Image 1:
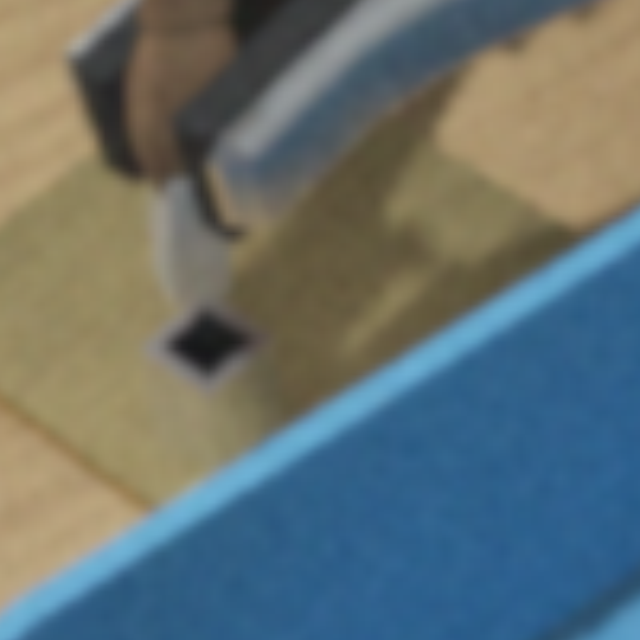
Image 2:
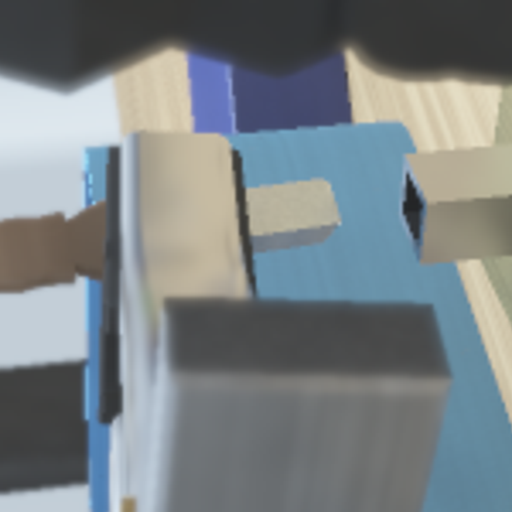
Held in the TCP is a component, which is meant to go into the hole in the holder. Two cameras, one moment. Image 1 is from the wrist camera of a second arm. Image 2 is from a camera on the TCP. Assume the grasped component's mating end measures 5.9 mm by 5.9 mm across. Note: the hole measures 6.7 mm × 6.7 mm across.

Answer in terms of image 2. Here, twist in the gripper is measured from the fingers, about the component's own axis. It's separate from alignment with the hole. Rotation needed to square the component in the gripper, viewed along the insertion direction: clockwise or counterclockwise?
Counterclockwise

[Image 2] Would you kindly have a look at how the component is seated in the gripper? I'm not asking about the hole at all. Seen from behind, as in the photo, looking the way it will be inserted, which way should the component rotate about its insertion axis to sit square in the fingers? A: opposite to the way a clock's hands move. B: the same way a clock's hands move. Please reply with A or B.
A

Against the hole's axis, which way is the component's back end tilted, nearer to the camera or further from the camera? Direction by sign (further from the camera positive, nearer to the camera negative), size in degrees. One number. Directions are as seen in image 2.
-9.8

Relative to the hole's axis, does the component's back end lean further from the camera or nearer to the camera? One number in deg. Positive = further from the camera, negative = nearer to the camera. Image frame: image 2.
-9.8

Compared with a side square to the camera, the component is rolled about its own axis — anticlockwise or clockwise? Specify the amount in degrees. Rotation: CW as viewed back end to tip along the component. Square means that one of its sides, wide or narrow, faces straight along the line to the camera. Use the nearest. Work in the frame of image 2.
Unclear from this view: somewhere between 15.0° anticlockwise and 47.0° anticlockwise. A closer look or another angle would help.

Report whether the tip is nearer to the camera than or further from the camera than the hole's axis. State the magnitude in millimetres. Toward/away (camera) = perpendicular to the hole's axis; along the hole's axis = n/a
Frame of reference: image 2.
Further, 1.0 mm

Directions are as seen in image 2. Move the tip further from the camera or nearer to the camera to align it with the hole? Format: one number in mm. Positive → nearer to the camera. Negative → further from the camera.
1.0

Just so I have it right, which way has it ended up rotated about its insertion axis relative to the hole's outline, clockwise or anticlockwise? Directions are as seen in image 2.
Clockwise

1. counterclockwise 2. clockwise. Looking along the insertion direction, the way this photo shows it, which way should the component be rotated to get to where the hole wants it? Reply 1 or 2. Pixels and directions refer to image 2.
1

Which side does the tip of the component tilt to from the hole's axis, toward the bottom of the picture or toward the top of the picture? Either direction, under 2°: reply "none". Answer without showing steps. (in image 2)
Up

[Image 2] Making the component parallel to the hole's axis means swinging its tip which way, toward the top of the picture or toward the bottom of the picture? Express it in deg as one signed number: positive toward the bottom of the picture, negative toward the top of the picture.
2.5
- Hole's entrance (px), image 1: x=207, y=343
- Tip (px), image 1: x=191, y=285
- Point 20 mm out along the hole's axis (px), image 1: x=192, y=208
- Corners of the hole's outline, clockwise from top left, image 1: x=159, y=346, x=205, y=306, x=254, y=339, x=208, y=380
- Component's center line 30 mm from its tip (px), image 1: x=185, y=30
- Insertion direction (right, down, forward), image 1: [0.02, 0.74, 0.67]
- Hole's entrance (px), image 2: x=412, y=209
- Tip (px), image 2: x=329, y=210
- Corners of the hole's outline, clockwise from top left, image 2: x=407, y=169, x=423, y=204, x=417, y=248, x=402, y=212
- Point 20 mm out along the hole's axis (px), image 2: x=248, y=224
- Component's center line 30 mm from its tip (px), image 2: x=85, y=245
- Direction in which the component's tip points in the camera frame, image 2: [0.94, -0.09, 0.32]
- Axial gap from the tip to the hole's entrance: 9.9 mm
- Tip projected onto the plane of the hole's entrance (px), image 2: x=409, y=202
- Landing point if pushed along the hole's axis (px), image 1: x=198, y=351
